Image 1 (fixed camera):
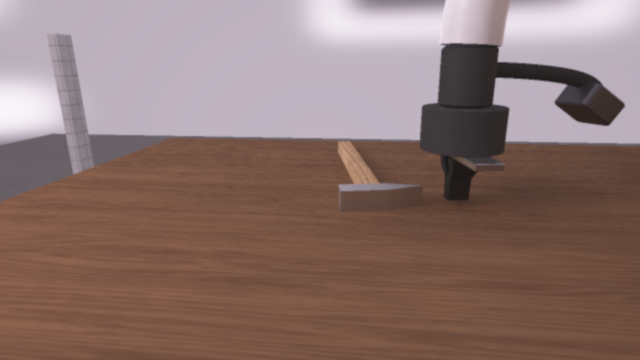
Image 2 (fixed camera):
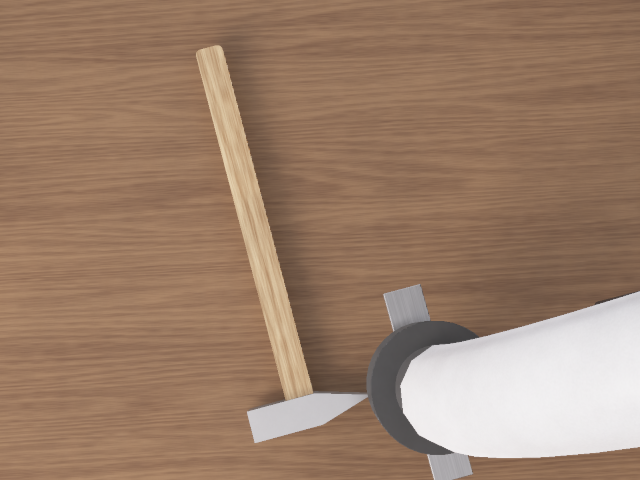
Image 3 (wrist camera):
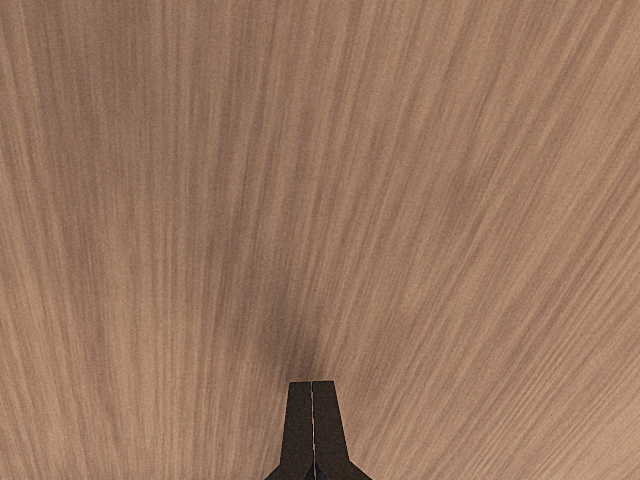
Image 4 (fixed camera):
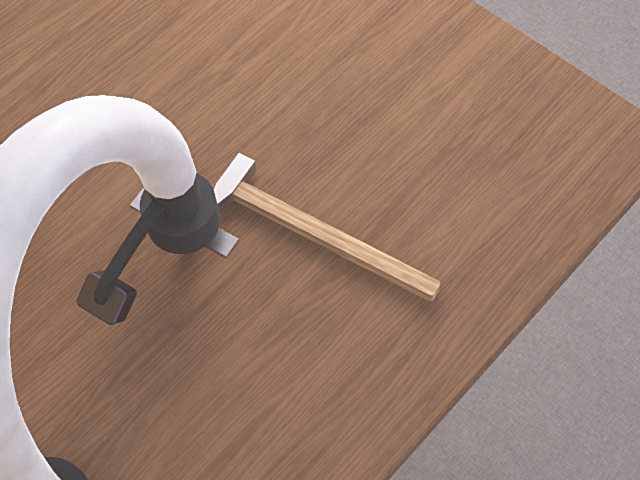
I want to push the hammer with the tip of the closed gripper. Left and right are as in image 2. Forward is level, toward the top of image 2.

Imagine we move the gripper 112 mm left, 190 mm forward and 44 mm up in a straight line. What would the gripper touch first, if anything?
Nothing
